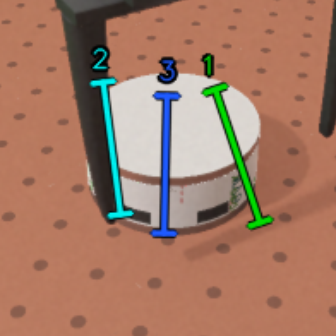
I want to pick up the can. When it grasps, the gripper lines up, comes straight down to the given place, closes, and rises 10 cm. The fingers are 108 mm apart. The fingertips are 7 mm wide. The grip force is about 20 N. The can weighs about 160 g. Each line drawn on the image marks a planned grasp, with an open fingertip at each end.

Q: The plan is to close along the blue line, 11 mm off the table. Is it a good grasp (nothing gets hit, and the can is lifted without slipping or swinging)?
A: Yes
